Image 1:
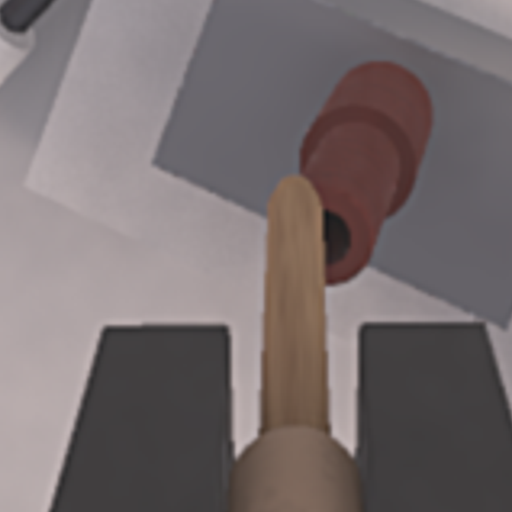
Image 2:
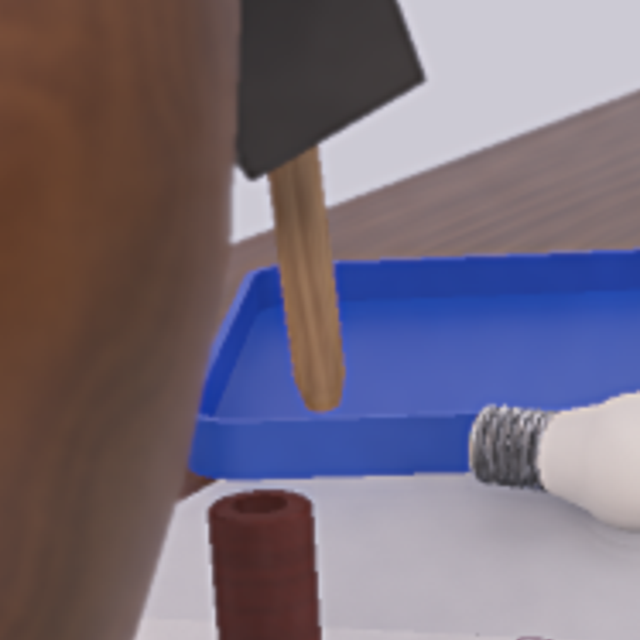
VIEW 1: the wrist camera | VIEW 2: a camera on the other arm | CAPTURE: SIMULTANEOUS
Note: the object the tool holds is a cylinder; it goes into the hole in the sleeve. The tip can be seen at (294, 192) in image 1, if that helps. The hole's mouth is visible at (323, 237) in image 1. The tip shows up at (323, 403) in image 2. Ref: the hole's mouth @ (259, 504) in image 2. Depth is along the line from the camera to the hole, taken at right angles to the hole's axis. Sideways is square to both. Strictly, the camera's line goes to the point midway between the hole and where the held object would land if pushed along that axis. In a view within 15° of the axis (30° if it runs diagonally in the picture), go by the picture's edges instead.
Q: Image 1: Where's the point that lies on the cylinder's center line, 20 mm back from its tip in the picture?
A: (294, 314)
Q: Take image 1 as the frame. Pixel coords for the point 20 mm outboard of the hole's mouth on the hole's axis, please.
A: (282, 327)
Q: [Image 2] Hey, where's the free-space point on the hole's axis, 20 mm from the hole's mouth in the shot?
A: (245, 301)
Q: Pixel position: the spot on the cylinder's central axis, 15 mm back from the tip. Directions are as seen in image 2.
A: (305, 263)
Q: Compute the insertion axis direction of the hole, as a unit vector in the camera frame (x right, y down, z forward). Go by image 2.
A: [0.05, 0.93, 0.37]
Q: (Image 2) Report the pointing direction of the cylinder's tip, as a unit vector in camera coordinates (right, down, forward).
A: [0.10, 0.81, 0.58]
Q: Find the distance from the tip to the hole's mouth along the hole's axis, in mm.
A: 8.7
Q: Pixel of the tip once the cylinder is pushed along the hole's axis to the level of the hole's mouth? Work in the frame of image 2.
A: (328, 488)
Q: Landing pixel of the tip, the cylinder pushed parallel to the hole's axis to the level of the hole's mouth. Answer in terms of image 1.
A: (311, 162)
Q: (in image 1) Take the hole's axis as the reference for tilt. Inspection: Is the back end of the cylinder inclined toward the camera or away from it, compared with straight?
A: The back end is inclined 2° away from the camera.
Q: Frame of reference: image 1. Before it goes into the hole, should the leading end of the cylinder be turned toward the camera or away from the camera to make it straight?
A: away
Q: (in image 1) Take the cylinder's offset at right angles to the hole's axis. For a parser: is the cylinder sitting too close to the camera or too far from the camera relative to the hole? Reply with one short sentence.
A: It is too close to the camera.
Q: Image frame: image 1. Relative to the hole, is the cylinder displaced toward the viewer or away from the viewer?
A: Toward the viewer
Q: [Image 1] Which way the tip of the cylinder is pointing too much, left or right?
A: It points too much to the left.
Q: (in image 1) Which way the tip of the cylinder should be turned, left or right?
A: It should be turned to the right.
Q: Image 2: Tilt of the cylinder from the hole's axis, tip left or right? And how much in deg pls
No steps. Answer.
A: 3 degrees right
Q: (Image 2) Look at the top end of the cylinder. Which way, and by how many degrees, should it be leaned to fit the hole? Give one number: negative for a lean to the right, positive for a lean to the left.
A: -3°
